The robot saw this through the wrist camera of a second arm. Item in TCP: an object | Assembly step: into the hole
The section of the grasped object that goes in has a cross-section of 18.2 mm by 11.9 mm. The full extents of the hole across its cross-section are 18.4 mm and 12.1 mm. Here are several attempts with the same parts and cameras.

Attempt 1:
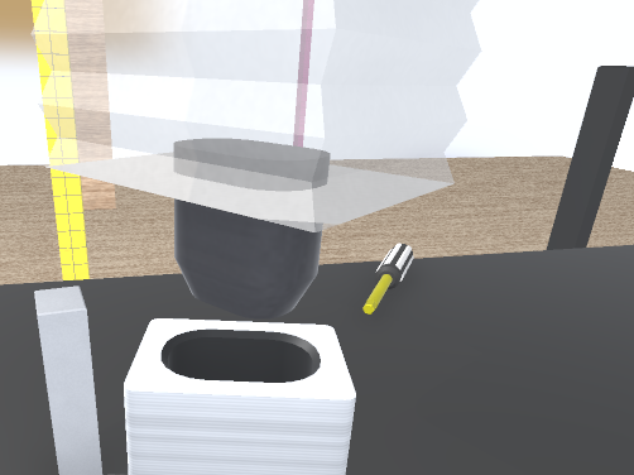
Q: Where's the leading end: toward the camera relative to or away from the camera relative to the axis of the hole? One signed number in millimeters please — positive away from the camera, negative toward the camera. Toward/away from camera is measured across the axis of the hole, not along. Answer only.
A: +1.8
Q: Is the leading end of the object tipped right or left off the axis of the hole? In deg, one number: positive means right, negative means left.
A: 0
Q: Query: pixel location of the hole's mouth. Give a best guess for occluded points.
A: (240, 353)
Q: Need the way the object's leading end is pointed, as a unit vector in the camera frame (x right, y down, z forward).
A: [-0.03, 0.92, 0.40]

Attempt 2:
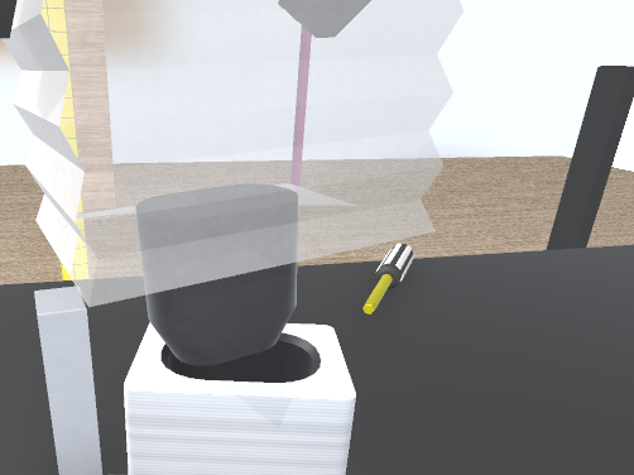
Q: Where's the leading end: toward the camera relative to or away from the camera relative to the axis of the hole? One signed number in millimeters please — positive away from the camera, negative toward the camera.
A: +0.1
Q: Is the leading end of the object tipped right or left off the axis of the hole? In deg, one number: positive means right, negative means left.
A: +4
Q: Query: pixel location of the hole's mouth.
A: (240, 353)
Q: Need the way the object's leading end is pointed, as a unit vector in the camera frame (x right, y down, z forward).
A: [0.04, 0.91, 0.42]

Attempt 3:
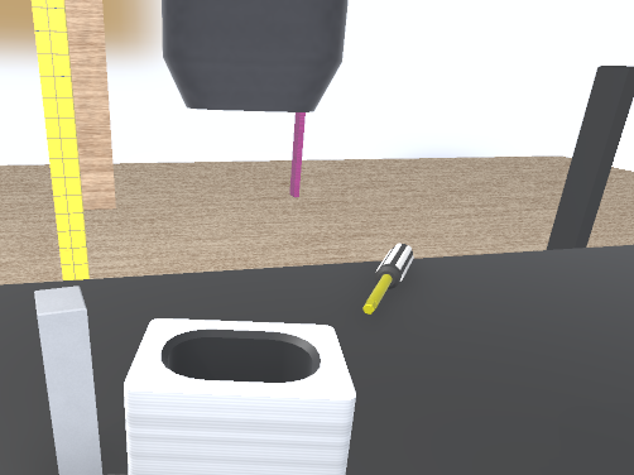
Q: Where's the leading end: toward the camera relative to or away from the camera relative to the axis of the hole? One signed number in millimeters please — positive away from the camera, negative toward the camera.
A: 0.0
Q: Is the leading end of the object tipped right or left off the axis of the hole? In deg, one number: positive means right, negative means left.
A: 0
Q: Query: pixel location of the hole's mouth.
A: (240, 353)
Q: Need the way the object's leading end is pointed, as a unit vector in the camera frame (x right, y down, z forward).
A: [-0.03, 0.92, 0.38]

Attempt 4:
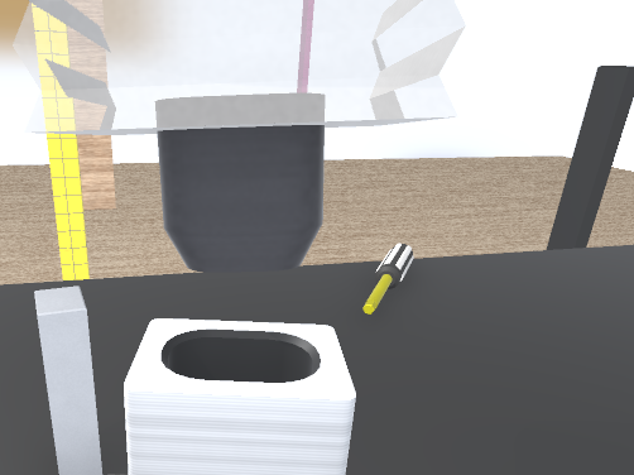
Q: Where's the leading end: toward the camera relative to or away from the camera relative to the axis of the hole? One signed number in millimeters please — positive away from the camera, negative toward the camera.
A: 0.0
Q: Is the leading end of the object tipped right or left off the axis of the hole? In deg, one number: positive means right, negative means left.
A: +4
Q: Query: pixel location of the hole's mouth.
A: (240, 353)
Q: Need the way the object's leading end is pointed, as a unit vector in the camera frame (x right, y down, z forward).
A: [0.03, 0.96, 0.29]

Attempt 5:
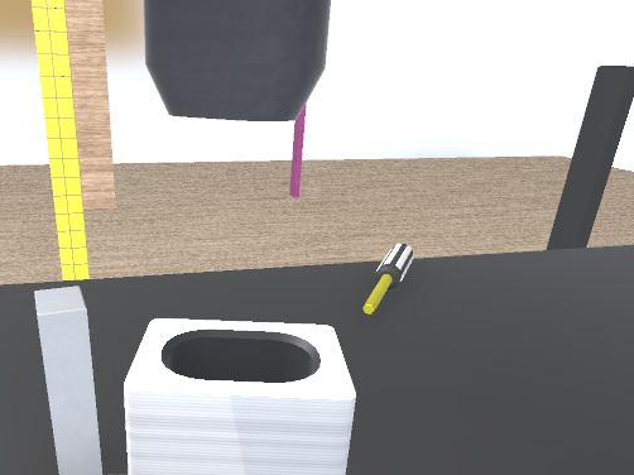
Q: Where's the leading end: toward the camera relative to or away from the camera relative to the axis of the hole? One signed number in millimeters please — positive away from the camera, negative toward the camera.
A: -1.7
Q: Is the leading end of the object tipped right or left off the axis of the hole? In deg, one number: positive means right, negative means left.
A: 0
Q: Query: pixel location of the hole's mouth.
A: (240, 353)
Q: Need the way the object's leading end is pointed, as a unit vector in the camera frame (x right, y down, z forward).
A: [-0.03, 0.92, 0.38]

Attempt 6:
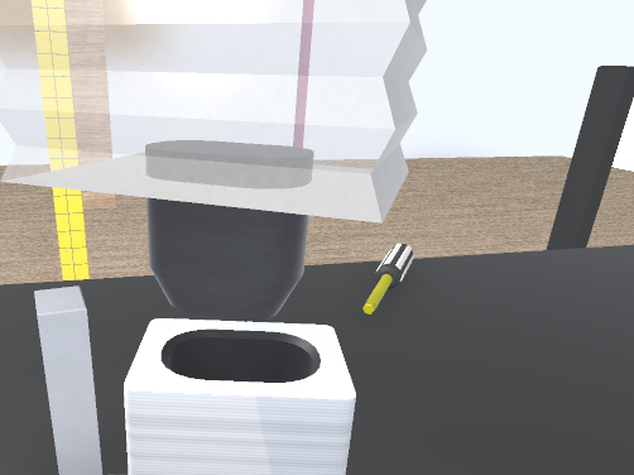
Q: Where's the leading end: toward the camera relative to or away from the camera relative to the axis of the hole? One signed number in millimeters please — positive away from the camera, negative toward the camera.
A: -0.4
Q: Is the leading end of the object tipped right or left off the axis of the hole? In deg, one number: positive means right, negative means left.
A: 0
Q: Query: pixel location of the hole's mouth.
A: (240, 353)
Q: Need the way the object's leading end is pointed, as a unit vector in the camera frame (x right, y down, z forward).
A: [-0.03, 0.92, 0.38]

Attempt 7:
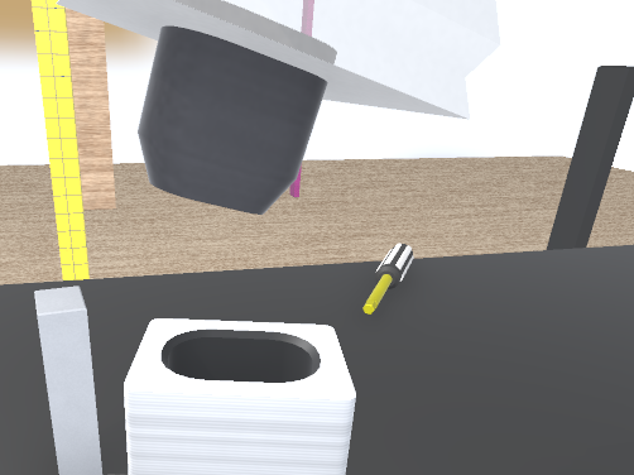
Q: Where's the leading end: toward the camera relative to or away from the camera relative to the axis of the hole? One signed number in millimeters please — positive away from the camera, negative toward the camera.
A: +0.3
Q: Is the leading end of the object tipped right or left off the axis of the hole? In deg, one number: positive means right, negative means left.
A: -15
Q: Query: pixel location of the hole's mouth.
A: (240, 353)
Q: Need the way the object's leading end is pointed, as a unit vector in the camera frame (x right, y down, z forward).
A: [-0.28, 0.91, 0.30]
